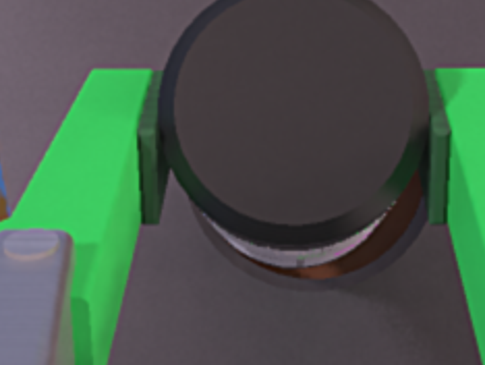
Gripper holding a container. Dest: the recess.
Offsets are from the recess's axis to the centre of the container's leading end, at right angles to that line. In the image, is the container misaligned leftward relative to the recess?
Yes
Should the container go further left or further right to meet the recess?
right
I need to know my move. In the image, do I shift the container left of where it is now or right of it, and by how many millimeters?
Right of it, 3 mm
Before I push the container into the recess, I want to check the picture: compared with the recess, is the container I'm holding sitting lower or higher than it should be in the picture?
lower
